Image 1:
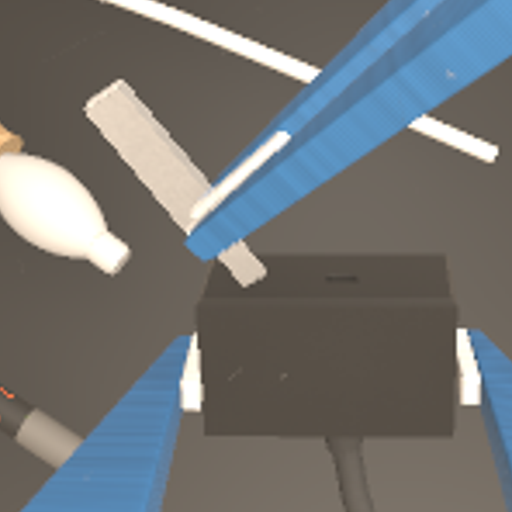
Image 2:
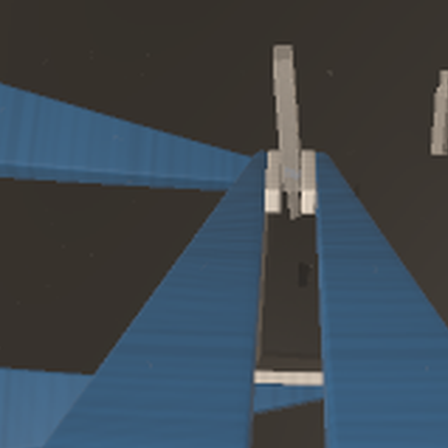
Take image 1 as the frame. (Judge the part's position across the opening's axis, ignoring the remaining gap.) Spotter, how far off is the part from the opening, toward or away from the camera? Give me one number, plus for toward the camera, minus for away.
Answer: +1.5 mm

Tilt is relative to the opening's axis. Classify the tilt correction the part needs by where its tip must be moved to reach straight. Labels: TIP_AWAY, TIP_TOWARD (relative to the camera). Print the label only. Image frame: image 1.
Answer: TIP_TOWARD

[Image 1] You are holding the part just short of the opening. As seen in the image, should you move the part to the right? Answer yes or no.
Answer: Yes

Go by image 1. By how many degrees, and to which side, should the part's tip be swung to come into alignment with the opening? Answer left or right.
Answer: 33 degrees, left

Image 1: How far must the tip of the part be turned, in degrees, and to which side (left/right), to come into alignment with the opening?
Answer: 33 degrees, left
